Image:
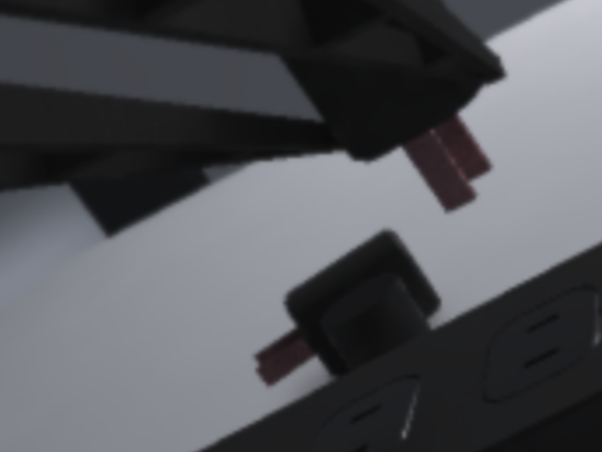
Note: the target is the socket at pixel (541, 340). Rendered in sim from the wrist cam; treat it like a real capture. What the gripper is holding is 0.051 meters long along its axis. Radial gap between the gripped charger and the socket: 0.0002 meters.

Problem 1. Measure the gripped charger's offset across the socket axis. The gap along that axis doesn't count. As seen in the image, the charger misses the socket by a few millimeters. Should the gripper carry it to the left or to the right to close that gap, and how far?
To the left, 3.6 mm
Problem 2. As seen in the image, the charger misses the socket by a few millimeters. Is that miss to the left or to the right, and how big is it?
To the right, 3.6 mm
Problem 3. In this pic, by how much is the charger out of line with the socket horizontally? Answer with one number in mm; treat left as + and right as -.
-3.6 mm
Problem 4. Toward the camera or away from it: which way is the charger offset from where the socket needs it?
Away
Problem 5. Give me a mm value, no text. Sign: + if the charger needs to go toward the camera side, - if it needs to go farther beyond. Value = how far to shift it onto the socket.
14.1
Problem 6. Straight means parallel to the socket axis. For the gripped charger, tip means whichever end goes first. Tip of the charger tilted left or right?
Right
